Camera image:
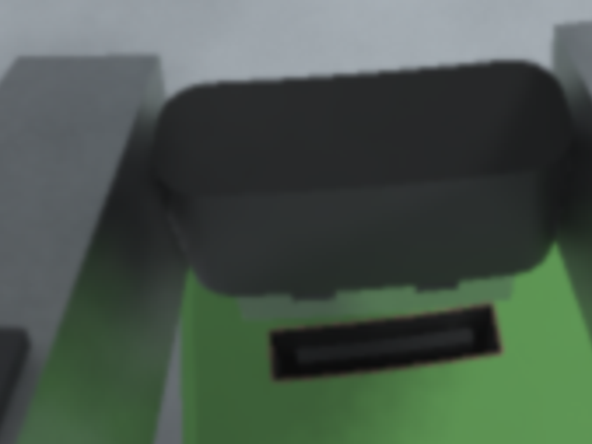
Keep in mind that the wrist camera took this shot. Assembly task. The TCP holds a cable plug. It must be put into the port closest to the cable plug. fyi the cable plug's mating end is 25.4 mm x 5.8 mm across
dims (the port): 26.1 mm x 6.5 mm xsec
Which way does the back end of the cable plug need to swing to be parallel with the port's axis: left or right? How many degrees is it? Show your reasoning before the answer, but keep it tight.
Leading end at (375, 288)
20 mm back along its center line: (366, 183)
If it were straight, that would be at (369, 194)
The difference has a component of 2.3 px left
At about 12.59 px/mm, that's 2.3 / 12.59 = 0.2 mm
Its back end leans asin(0.2 / 20) = 1° that way, so its leading end points right
Answer: Right, 1 degree
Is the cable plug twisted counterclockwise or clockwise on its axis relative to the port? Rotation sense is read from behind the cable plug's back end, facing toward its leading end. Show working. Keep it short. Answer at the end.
Across its leading end, its midline runs from (244, 295) to (506, 275)
Matched to the port, that would run from (245, 300) to (505, 269)
So it's rolled about 3° clockwise
Answer: Clockwise
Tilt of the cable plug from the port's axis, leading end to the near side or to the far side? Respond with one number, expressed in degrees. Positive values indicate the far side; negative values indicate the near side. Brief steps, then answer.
If it were straight, the cable plug would be seen about 22° from end-on
It's seen about 25° from end-on
Its back end leans 25 - 22 = 3° to the far side, so its leading end points to the near side
Answer: -3
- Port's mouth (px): (384, 344)
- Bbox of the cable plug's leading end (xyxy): [244, 250, 510, 320]
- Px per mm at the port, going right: 8.8
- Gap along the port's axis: 19.9 mm
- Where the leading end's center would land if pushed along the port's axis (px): (380, 350)
